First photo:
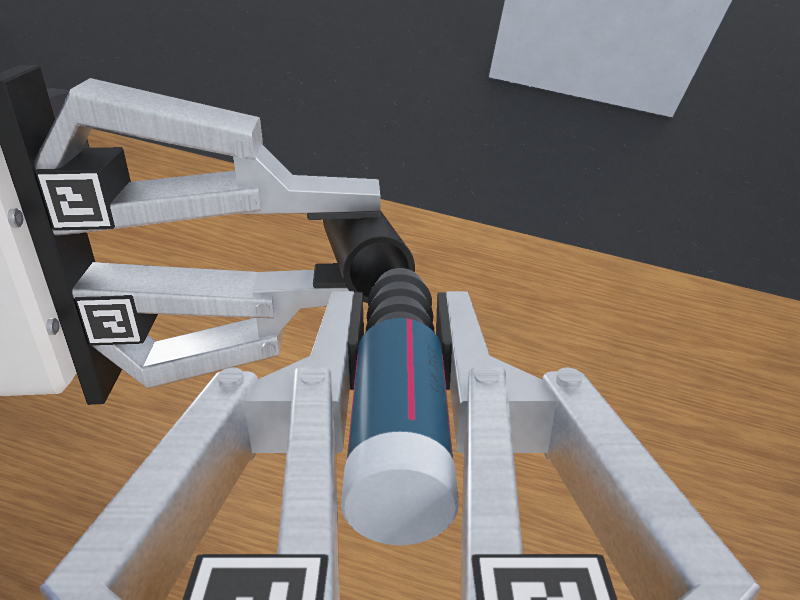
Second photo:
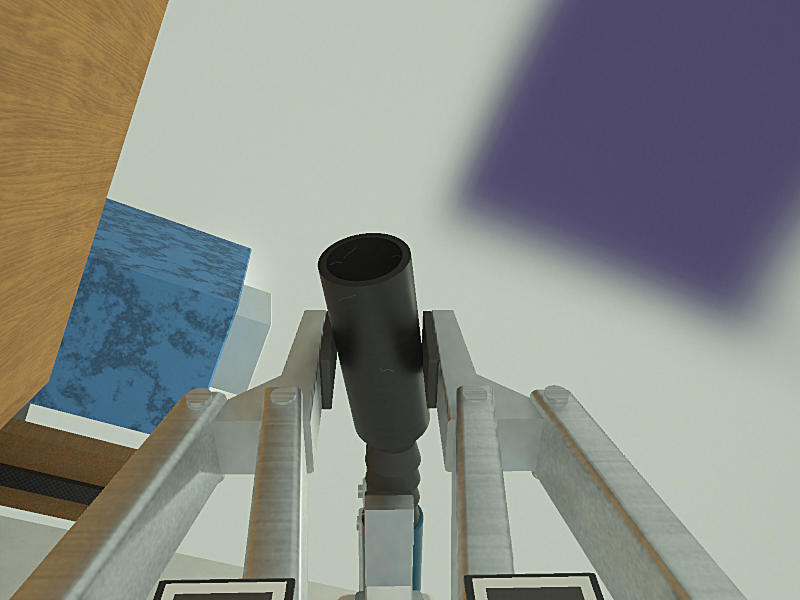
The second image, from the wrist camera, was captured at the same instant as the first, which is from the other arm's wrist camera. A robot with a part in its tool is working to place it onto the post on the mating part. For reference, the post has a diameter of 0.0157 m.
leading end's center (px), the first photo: (379, 271)
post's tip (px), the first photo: (399, 289)
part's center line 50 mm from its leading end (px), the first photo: (352, 220)
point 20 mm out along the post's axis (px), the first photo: (399, 253)
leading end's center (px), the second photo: (392, 419)
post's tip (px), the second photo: (393, 439)
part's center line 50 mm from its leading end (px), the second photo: (364, 260)
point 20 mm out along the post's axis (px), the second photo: (393, 377)
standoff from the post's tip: 10.6 mm
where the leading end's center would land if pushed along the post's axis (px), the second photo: (391, 452)
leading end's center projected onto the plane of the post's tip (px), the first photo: (378, 290)

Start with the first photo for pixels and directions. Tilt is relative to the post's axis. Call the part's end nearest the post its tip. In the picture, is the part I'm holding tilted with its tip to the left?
No

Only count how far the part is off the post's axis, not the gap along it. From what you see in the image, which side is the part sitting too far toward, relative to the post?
The left

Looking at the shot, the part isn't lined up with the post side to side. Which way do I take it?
Right

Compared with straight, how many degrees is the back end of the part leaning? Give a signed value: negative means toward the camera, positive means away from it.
+8°

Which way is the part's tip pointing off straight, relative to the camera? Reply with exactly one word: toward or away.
toward
